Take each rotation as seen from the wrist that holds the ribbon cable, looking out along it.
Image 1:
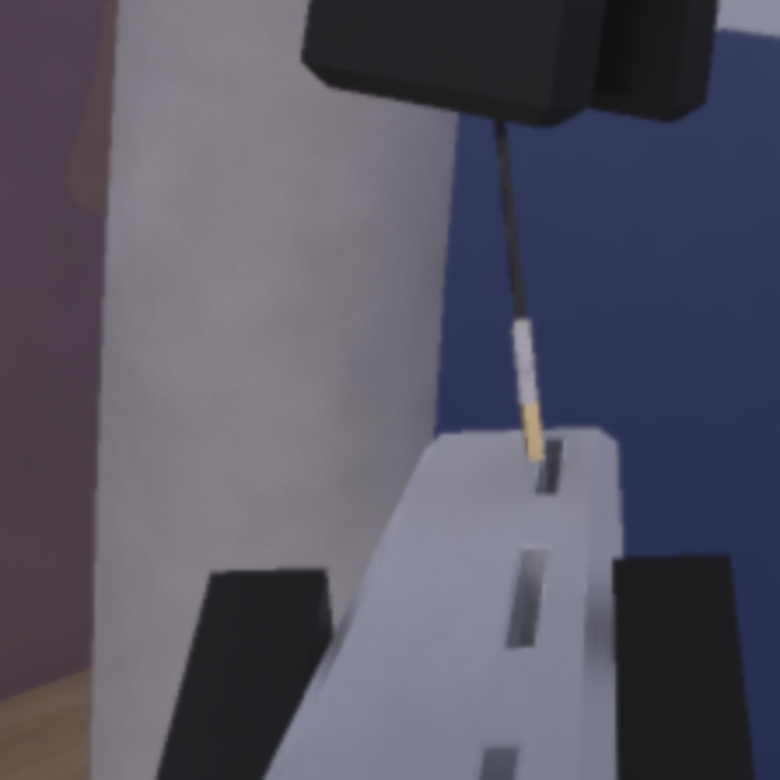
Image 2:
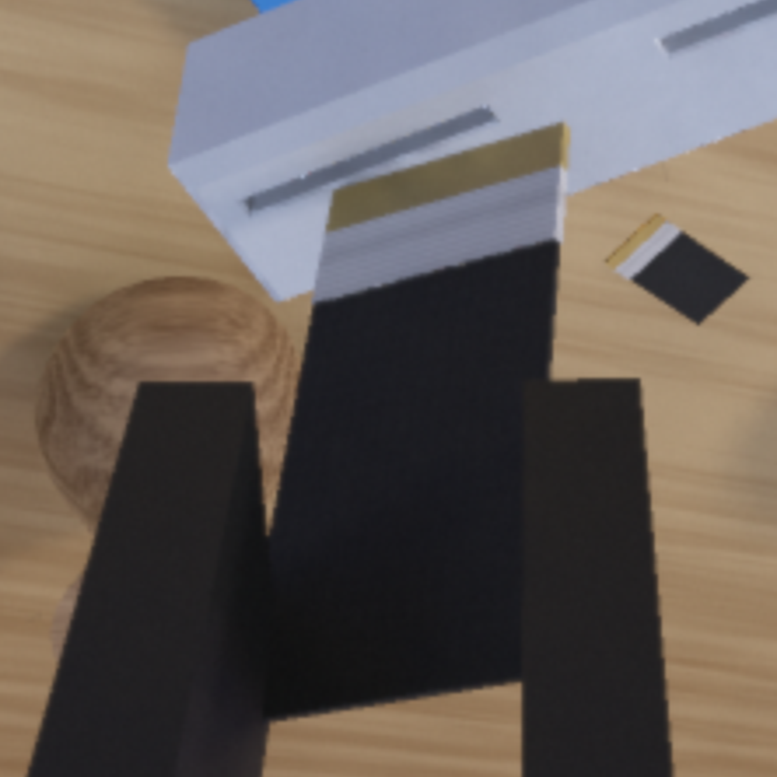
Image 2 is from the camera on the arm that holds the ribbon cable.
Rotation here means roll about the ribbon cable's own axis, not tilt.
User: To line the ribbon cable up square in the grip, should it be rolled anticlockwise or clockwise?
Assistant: clockwise
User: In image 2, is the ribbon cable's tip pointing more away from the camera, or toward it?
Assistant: away
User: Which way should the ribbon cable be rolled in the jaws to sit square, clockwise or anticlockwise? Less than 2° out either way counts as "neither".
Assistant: clockwise
